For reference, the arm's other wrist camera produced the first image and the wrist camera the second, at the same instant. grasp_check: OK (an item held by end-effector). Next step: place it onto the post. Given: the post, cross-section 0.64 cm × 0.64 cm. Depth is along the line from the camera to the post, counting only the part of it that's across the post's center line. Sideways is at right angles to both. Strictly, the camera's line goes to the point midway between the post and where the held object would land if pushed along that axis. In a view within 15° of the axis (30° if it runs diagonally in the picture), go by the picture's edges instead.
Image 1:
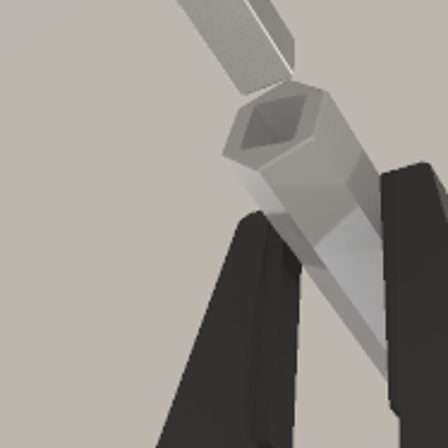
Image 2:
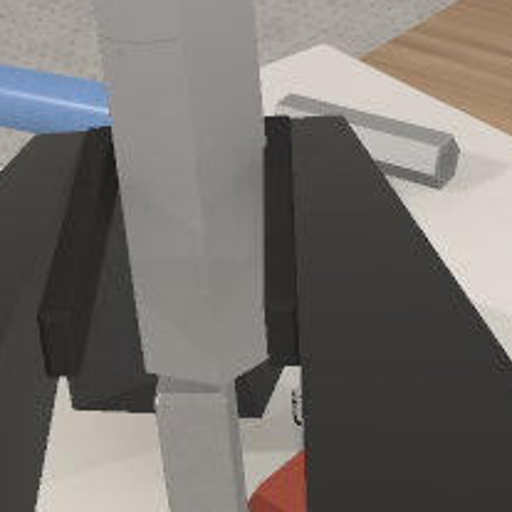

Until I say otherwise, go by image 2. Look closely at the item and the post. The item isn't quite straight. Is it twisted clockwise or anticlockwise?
anticlockwise
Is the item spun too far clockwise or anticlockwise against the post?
anticlockwise
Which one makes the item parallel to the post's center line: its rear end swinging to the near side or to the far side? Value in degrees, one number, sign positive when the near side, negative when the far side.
0
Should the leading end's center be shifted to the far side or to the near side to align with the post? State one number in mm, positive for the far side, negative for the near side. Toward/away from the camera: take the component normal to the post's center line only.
2.1
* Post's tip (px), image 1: [270, 70]
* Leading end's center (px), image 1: [273, 121]
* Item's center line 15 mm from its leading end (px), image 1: [332, 208]
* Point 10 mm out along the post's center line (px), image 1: [311, 133]
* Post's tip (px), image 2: [193, 374]
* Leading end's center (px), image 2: [209, 338]
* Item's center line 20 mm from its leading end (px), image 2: [186, 132]
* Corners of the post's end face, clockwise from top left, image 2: [167, 355], [225, 354], [220, 394], [159, 394]
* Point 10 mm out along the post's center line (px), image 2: [181, 279]
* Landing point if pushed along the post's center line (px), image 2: [215, 387]
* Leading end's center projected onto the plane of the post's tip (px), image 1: [251, 88]
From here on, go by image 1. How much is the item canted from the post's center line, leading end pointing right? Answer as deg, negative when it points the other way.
0
